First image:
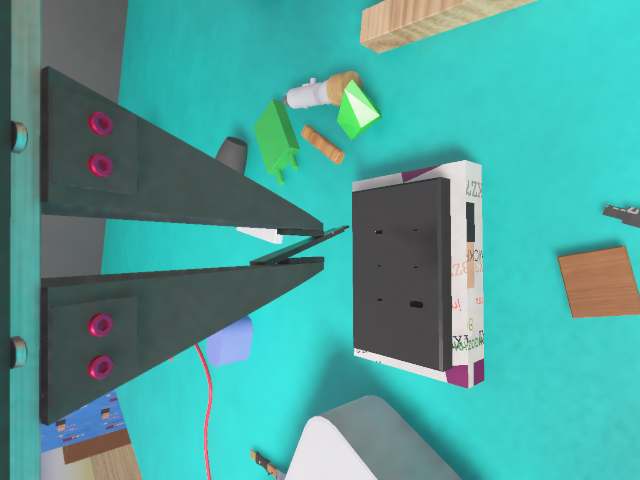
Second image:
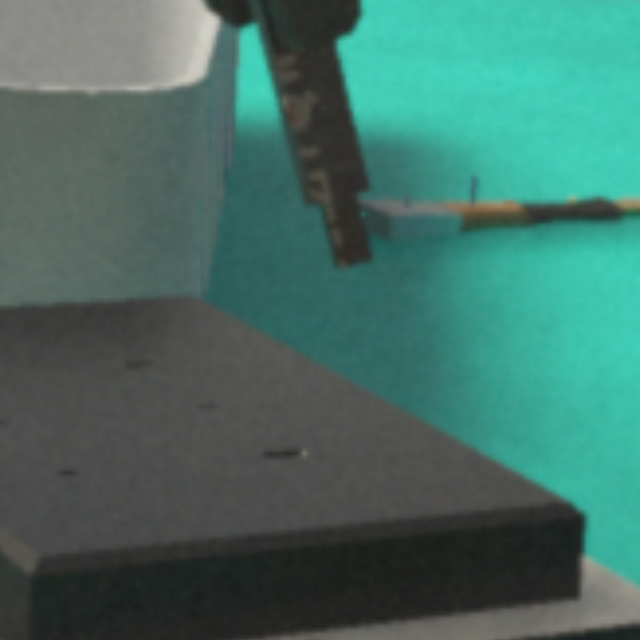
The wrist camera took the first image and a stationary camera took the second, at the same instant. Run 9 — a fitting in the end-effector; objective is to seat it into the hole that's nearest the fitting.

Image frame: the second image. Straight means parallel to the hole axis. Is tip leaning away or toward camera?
toward
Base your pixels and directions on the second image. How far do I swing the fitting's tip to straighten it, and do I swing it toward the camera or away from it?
8°, away from the camera
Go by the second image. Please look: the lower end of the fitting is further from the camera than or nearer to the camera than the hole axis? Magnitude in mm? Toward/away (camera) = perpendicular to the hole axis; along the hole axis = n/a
0.2 mm further
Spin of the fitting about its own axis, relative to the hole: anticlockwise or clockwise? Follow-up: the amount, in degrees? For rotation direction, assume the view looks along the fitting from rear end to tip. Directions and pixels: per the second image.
Hard to tell from this view: probably between 16 deg clockwise and 16 deg anticlockwise. A closer look or another angle would help.
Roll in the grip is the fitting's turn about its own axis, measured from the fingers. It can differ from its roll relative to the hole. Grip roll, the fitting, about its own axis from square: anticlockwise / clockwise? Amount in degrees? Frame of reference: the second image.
Unclear from this view: probably between 15 deg clockwise and 17 deg anticlockwise. I'd look again from closer, or from another side.
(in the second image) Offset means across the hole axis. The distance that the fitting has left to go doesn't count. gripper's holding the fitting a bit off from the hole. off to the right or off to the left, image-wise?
to the right
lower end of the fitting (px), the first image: [346, 226]
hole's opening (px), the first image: [378, 232]
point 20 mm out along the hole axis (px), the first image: [354, 231]
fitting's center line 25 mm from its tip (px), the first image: [319, 238]
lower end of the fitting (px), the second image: [354, 264]
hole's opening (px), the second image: [284, 453]
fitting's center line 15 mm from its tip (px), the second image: [319, 125]
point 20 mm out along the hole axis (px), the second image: [296, 268]
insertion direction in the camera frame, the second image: [-0.09, 0.98, 0.17]
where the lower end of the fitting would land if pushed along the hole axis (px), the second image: [341, 456]
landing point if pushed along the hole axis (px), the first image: [371, 227]
